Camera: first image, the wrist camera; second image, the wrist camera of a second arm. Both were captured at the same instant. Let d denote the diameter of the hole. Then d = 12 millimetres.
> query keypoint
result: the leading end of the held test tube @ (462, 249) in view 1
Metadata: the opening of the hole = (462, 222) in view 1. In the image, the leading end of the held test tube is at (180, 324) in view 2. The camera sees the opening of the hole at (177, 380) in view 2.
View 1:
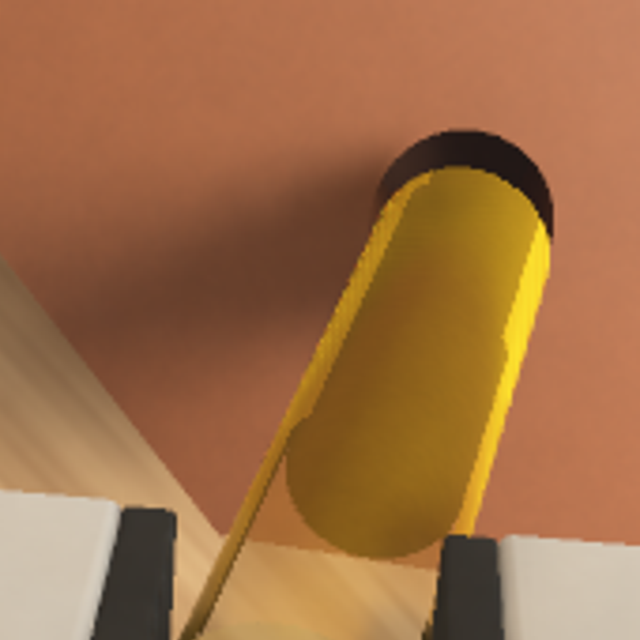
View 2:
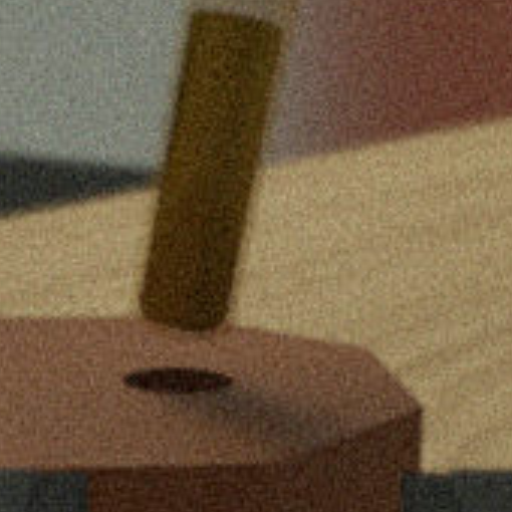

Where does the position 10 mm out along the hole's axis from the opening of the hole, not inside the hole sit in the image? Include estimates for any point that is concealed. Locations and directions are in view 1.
(466, 261)

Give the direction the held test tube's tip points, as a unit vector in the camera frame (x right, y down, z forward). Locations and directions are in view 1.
[0.19, -0.55, 0.81]

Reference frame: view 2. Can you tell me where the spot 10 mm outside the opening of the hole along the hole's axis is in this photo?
(178, 289)

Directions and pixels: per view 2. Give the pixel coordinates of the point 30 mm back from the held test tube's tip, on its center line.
(232, 47)

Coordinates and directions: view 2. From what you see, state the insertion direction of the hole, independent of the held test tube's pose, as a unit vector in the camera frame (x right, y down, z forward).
[-0.02, 0.96, 0.27]

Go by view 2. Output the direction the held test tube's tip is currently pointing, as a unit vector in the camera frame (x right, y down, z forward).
[-0.19, 0.91, 0.38]

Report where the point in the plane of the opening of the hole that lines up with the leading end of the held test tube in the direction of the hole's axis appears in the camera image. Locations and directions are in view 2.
(179, 380)

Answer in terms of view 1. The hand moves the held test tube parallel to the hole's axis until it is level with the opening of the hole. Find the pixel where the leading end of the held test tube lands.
(459, 225)

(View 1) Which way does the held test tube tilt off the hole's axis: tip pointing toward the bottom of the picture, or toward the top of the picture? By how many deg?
up, 7 deg

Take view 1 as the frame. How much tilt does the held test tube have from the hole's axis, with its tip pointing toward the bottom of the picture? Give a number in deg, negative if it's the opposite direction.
-7

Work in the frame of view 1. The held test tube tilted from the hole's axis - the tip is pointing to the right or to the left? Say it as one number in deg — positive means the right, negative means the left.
9

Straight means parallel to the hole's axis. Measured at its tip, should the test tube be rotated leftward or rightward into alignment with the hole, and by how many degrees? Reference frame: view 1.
Leftward, 9°

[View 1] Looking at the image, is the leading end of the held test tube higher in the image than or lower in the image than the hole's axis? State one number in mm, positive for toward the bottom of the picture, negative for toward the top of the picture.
0.2

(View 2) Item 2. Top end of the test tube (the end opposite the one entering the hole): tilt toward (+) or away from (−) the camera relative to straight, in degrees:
7°

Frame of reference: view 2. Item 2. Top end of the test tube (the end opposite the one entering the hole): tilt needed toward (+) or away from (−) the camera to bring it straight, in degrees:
-7°
